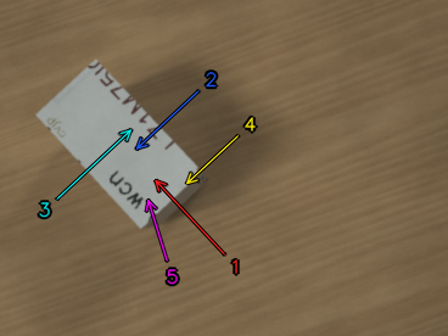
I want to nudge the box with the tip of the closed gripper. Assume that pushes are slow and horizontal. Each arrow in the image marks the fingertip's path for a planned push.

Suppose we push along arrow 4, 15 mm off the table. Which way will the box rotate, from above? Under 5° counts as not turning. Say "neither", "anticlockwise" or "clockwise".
clockwise
